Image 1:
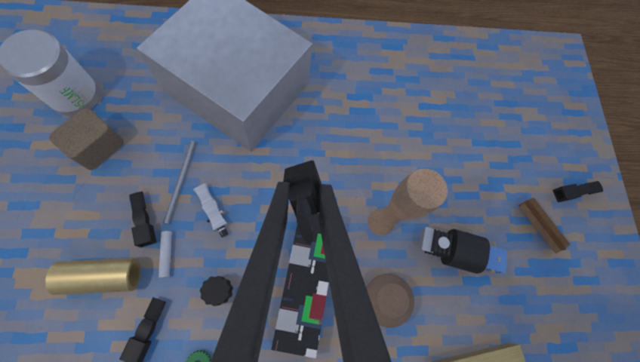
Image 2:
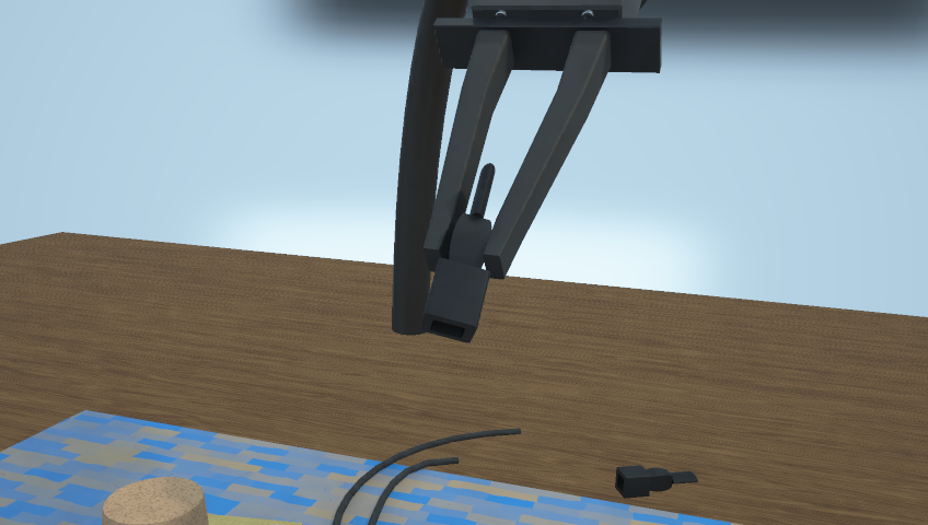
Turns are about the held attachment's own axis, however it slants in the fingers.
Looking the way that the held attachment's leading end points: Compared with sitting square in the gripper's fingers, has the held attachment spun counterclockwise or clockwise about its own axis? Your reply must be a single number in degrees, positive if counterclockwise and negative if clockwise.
22
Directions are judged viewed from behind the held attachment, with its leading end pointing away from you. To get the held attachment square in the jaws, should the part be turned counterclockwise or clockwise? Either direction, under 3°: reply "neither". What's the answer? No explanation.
clockwise
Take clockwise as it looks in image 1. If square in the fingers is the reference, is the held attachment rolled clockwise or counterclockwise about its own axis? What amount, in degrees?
22° counterclockwise
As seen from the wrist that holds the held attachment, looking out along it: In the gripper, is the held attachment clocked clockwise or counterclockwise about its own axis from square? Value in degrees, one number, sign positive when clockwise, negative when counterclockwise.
-22
